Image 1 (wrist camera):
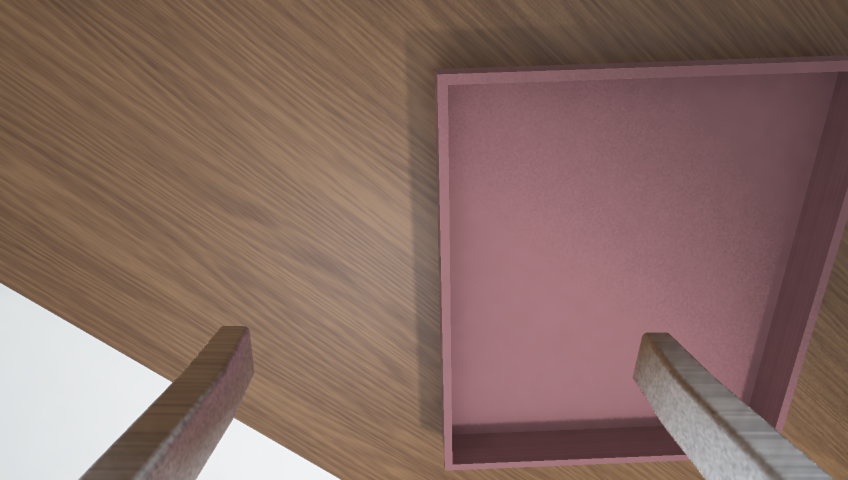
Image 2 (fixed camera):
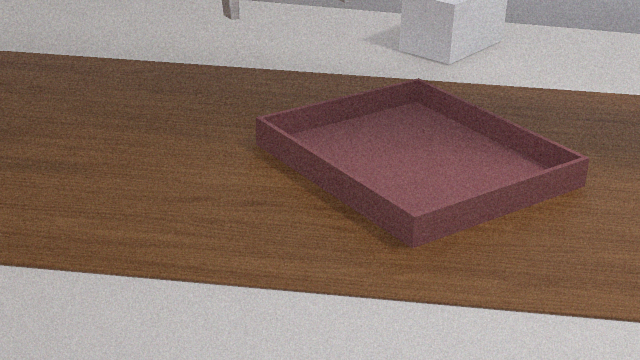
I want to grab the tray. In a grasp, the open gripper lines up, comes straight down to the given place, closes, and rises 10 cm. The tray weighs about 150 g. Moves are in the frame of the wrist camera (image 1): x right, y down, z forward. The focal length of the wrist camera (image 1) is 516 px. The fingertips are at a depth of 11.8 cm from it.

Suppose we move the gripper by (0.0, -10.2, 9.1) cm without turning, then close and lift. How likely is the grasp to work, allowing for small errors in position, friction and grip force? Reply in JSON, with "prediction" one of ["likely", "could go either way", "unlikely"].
{"prediction": "unlikely"}

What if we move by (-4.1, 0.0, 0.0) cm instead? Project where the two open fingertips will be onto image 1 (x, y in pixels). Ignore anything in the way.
(69, 351) and (459, 357)
